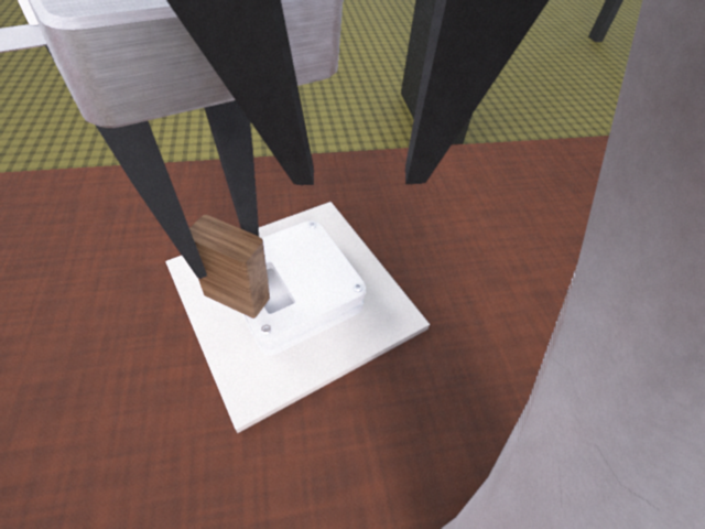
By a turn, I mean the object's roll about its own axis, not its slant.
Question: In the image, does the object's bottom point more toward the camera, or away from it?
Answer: Away
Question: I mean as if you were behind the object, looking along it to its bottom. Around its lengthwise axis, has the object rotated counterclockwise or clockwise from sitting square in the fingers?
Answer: Counterclockwise
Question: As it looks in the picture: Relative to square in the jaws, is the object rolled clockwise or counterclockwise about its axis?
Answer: Counterclockwise
